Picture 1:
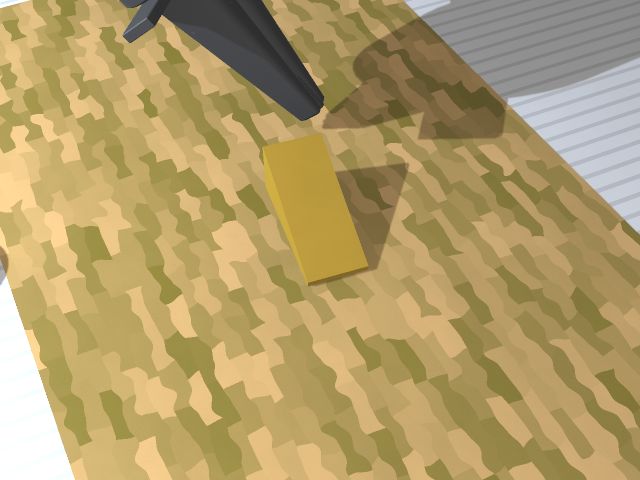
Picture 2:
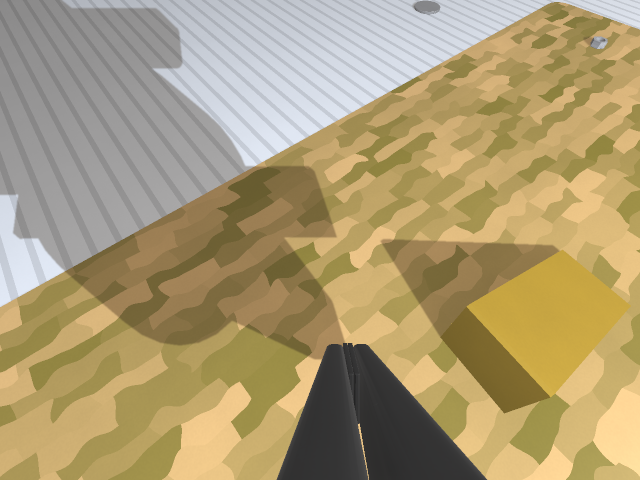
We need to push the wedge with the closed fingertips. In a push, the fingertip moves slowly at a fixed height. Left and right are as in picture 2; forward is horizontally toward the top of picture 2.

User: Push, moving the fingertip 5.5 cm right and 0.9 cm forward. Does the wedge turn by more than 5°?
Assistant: No.

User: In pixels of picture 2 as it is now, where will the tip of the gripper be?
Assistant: (488, 338)

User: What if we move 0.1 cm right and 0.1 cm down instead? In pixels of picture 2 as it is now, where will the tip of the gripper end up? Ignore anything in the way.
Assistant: (350, 364)
